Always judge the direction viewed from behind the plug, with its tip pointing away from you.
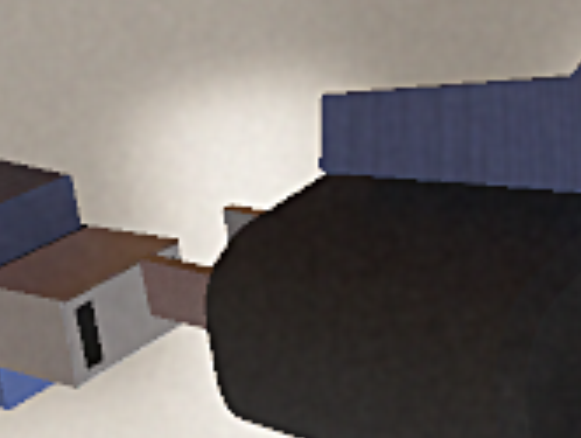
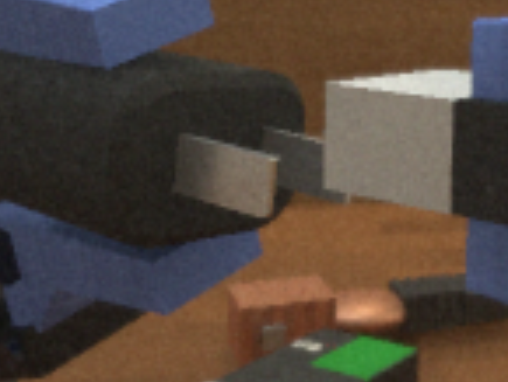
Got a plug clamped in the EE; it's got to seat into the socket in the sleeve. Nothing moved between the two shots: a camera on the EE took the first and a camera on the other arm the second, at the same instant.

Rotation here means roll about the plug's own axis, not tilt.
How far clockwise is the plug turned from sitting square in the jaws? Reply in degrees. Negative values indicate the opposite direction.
-20
